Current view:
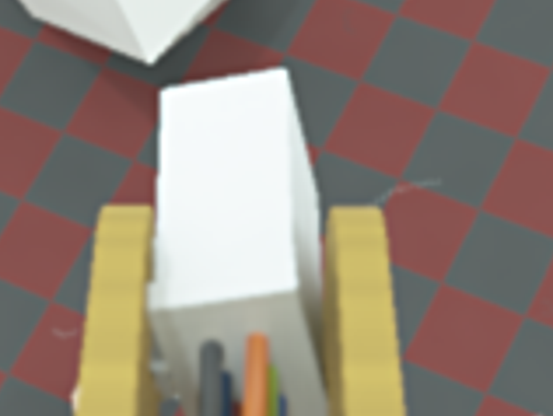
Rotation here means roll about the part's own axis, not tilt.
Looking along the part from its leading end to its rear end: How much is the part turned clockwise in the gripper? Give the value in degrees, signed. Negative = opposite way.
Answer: 12

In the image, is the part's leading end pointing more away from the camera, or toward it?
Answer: Away
